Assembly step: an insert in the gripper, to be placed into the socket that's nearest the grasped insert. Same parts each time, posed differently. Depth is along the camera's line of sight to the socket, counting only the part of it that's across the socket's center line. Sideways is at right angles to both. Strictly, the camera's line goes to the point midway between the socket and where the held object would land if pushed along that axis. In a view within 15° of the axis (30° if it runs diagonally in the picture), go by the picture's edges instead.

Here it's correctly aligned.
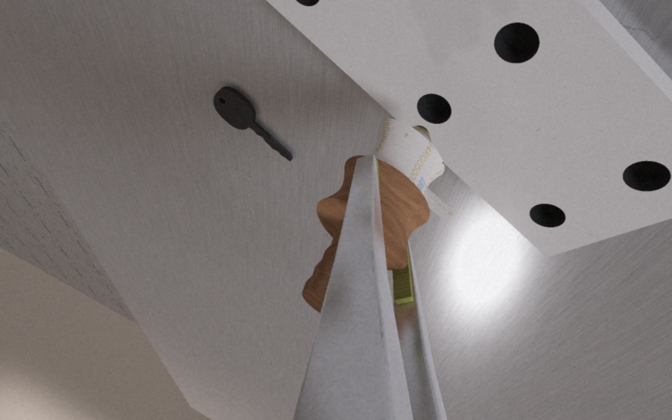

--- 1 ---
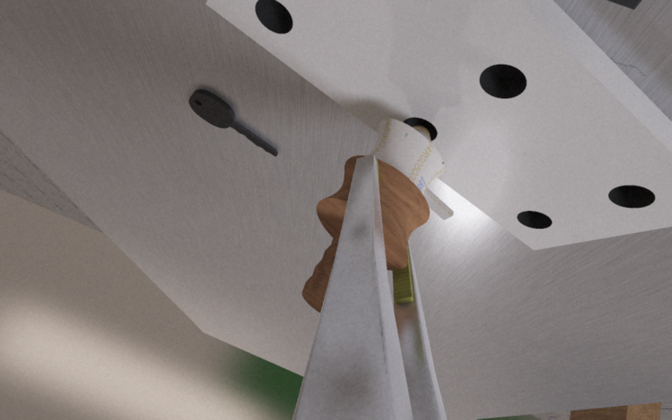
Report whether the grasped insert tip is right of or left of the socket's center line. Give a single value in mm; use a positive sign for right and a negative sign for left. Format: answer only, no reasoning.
0.7
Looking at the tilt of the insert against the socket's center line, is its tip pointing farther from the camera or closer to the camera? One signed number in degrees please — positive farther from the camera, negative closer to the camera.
11
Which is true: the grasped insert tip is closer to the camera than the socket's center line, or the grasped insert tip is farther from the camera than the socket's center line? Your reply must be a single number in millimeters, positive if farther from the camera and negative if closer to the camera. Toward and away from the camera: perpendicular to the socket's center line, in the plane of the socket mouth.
-2.6
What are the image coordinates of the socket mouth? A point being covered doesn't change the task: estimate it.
(419, 130)
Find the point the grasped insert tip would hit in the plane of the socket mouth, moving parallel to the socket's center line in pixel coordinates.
(422, 126)
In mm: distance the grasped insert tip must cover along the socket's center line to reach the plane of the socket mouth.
3.2 mm

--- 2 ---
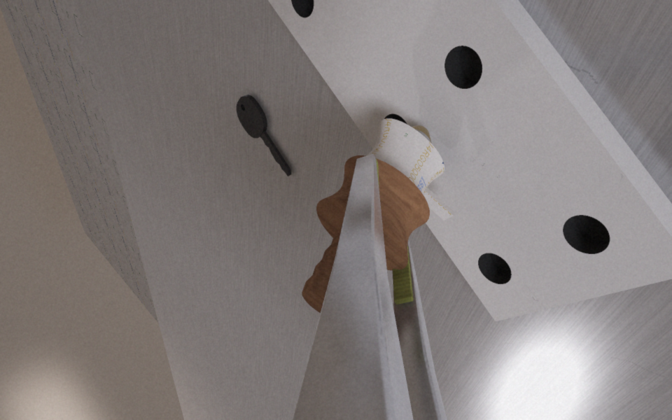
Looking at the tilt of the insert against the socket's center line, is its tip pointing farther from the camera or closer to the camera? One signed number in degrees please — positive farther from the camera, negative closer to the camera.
5
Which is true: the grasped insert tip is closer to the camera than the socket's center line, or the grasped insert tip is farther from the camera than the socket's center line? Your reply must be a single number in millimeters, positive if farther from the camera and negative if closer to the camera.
-13.1
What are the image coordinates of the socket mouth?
(395, 130)
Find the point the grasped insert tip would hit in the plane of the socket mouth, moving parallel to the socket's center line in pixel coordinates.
(424, 130)
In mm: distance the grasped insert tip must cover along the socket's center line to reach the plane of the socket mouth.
2.8 mm

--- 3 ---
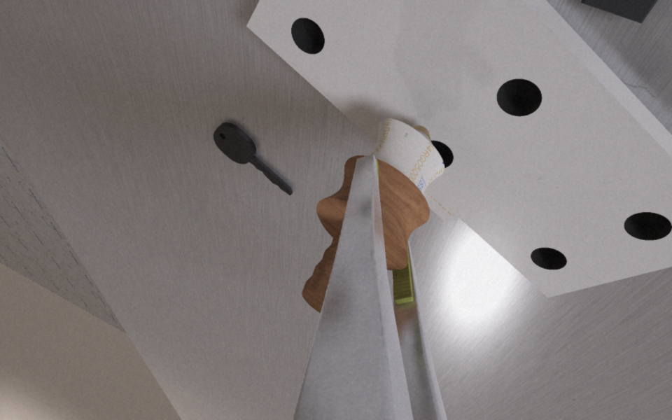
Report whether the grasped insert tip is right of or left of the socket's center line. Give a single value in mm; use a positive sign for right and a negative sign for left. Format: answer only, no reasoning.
-9.2
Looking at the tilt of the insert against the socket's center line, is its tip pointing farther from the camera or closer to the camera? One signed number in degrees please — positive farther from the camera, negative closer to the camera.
-1
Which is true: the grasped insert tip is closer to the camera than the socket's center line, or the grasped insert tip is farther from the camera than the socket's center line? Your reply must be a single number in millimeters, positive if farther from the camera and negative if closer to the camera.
-10.2
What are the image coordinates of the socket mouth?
(435, 154)
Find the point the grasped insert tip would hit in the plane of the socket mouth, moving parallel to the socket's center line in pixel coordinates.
(424, 126)
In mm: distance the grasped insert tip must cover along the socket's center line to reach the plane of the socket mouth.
4.6 mm

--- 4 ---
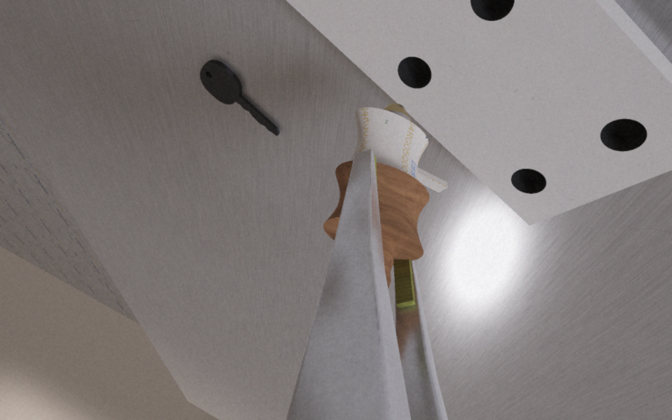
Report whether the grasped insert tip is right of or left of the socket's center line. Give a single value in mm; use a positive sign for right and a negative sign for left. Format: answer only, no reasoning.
1.7
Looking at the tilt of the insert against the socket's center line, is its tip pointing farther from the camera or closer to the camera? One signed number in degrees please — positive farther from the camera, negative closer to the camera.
-5
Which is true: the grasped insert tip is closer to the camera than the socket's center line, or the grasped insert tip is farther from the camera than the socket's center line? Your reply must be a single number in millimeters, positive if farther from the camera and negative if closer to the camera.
-0.7
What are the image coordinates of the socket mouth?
(414, 73)
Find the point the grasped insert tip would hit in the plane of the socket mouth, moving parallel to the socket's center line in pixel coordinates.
(418, 74)
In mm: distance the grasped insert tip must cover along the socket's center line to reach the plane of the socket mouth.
24.7 mm

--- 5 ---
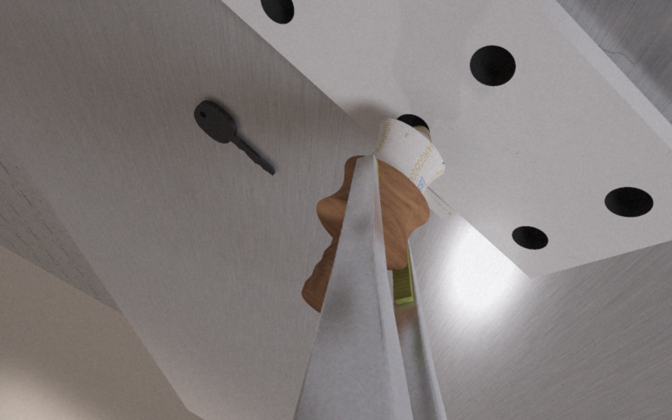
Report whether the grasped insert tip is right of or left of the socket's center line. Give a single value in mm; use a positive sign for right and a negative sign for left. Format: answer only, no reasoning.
3.5
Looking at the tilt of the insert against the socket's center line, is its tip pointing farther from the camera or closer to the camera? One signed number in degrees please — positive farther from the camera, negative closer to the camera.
0
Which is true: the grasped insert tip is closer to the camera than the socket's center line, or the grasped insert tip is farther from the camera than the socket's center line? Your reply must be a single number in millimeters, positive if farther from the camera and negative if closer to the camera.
-2.8
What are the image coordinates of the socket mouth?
(412, 129)
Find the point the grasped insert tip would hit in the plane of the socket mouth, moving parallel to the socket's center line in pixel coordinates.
(423, 129)
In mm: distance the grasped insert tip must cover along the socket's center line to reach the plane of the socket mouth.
2.5 mm

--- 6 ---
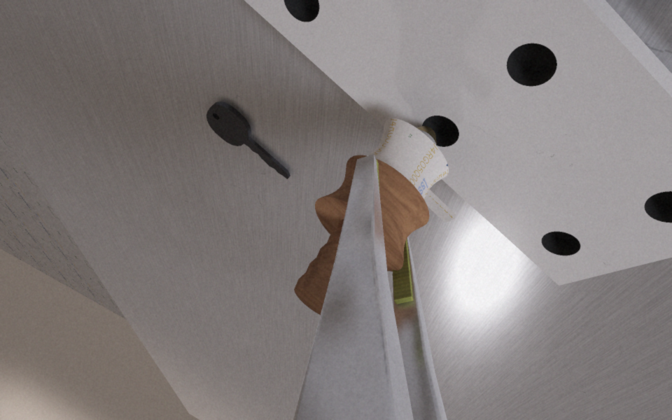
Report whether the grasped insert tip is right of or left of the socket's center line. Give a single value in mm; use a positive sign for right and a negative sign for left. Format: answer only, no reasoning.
-4.0
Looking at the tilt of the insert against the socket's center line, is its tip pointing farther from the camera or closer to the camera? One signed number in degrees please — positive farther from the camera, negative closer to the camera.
-2
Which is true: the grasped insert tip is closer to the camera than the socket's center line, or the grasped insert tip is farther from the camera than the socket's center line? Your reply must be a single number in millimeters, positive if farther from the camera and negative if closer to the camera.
2.8
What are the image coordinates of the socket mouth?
(440, 131)
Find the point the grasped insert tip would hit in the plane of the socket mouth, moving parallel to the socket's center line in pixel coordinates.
(427, 131)
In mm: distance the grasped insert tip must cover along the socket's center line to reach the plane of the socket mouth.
1.3 mm

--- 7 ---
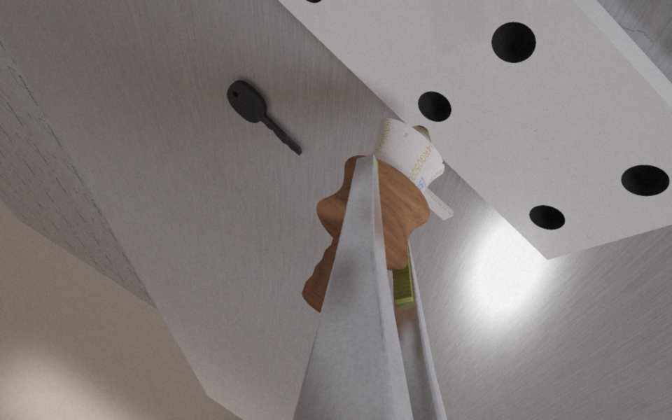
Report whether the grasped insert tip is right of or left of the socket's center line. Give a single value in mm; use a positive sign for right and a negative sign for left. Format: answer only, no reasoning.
1.3
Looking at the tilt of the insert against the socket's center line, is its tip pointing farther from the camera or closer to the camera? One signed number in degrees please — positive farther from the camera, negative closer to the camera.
2
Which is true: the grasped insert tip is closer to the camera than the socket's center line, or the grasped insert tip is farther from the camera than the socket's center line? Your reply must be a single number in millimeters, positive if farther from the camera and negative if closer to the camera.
-1.2
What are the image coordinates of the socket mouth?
(434, 106)
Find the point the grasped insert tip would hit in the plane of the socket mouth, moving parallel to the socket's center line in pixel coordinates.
(438, 106)
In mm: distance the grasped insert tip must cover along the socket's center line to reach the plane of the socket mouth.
17.7 mm
